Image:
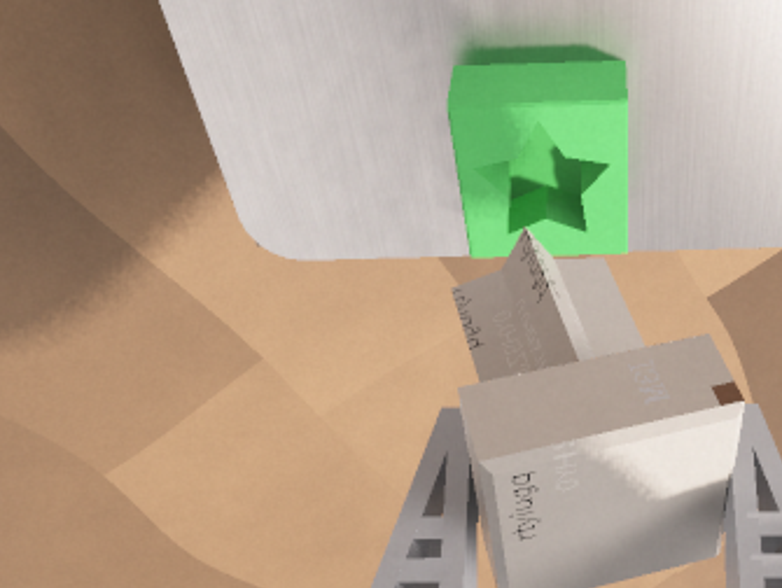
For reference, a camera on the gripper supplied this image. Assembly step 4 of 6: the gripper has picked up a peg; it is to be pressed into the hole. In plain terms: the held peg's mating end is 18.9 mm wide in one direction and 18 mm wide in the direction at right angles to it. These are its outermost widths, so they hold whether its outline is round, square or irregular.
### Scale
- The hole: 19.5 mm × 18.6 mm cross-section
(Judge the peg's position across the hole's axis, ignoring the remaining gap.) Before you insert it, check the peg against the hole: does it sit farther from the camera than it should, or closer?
Closer

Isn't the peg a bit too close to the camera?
Yes

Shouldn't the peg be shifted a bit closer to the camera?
No

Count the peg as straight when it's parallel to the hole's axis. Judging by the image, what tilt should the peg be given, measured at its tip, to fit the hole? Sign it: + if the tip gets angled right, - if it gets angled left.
16°

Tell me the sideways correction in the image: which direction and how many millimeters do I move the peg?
Right, 1.0 mm

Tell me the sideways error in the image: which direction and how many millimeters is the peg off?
Left, 1.0 mm

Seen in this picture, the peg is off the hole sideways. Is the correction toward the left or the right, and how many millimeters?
Toward the right, 1.0 mm
